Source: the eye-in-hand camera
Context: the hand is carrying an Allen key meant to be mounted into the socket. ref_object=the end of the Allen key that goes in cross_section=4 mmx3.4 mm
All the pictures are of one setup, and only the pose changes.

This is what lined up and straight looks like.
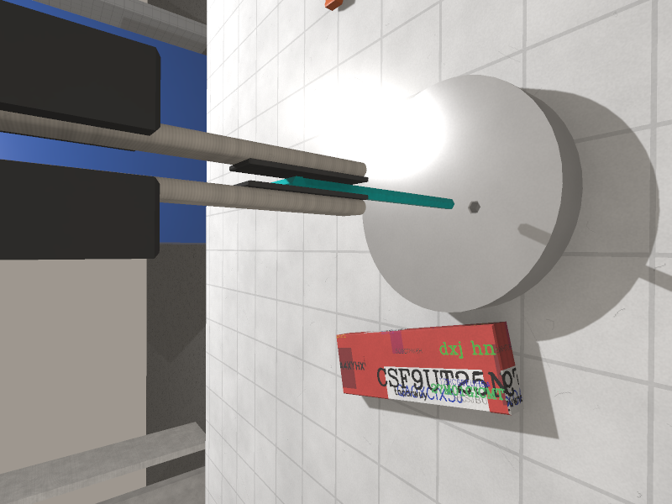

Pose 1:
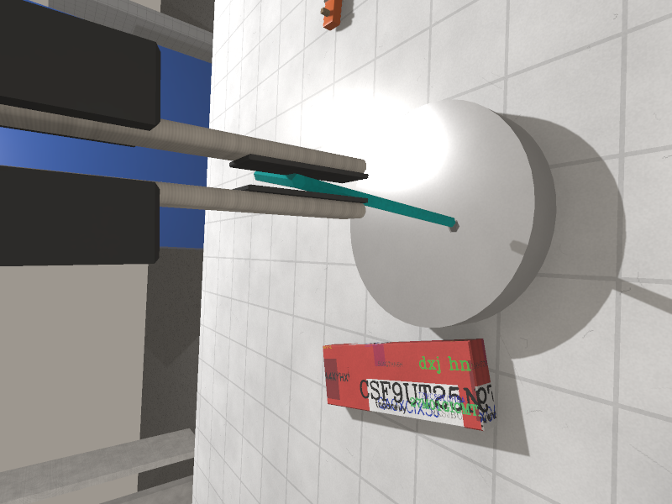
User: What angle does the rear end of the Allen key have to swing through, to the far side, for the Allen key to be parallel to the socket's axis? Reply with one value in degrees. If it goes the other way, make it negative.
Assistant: -1.3
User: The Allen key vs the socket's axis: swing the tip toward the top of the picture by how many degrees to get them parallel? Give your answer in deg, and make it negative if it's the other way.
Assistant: 4.1

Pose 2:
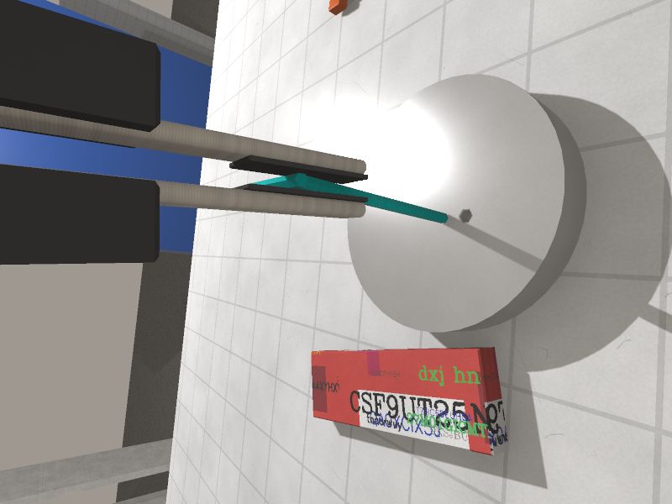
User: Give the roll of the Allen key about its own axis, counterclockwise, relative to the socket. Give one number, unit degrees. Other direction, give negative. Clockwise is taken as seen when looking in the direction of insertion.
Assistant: 0.0
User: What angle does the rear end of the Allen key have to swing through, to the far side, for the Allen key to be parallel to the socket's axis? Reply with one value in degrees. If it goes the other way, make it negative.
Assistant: 3.0

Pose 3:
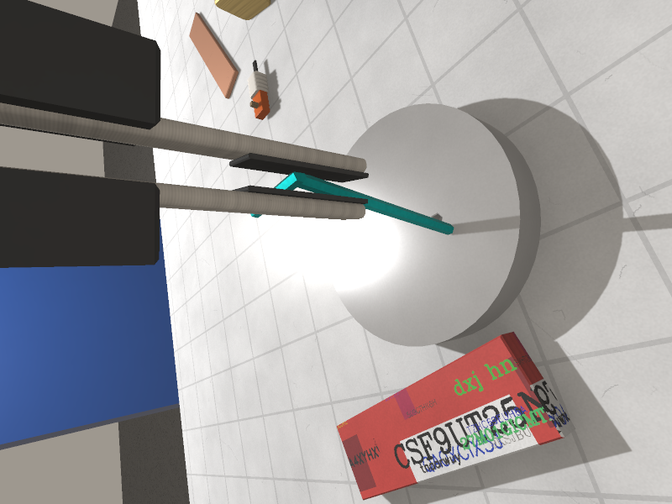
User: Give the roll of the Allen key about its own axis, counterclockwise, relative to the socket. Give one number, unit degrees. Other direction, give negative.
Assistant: -4.6
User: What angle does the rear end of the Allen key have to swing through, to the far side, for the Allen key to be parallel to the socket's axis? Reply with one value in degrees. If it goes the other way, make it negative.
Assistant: -5.0
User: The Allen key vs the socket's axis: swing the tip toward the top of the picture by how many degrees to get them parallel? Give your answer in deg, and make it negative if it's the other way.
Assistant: 7.4

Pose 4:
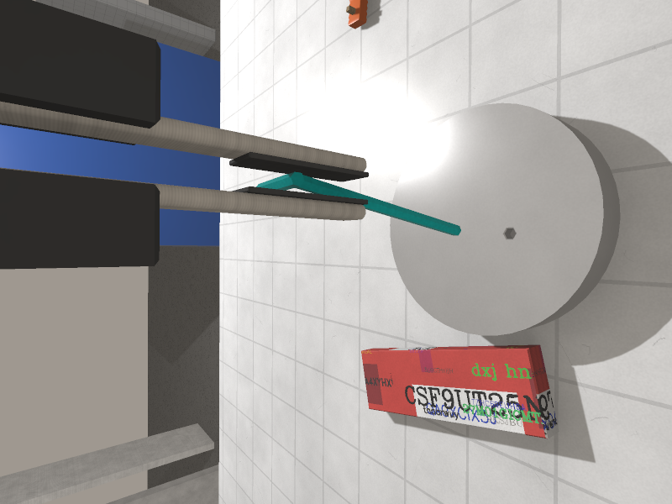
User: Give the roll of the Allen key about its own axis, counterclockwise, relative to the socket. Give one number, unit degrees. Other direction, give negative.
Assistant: 0.0
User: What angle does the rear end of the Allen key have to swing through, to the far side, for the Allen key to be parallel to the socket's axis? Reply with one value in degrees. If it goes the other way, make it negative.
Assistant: -5.0
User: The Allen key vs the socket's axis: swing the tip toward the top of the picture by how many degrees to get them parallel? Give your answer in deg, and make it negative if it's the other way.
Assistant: 9.5

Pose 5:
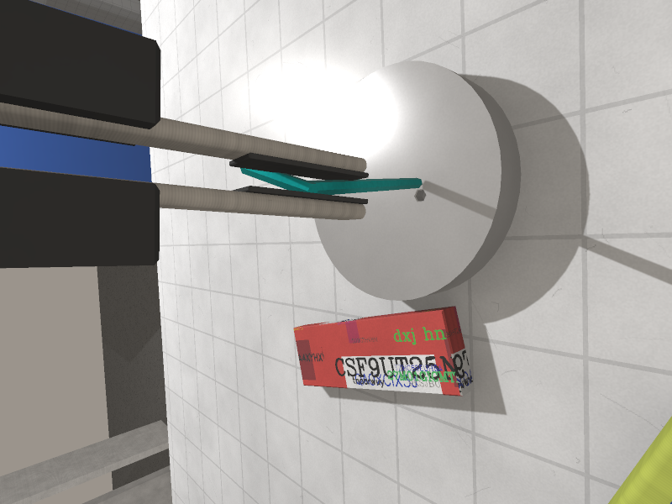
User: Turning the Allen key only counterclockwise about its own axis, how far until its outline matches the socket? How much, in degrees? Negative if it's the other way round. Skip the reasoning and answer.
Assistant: 20.5
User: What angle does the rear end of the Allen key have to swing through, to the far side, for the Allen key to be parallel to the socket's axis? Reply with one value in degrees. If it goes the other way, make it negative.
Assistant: 10.8
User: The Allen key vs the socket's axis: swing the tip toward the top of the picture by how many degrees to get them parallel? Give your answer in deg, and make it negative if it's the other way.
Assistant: -4.1

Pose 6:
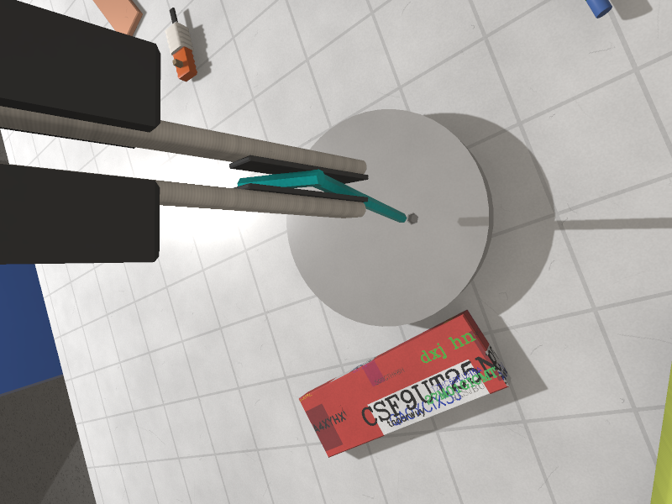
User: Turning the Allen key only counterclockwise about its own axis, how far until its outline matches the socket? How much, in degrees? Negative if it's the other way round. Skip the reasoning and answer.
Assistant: 18.6
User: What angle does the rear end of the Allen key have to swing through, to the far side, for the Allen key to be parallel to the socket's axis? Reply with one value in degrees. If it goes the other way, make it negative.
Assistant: -0.8
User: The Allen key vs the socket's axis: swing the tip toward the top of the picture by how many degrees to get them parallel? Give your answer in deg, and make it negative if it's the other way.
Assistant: 8.1

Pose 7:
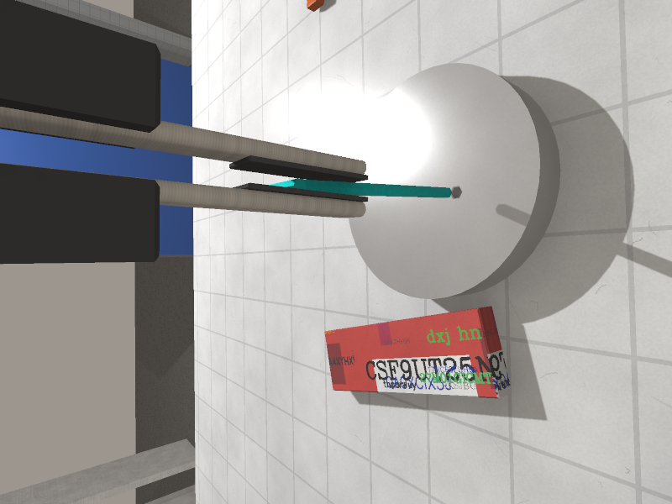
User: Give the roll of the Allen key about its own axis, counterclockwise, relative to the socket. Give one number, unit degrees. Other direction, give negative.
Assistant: -2.1
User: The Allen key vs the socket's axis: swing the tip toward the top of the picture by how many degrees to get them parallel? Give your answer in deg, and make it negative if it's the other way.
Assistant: -4.2
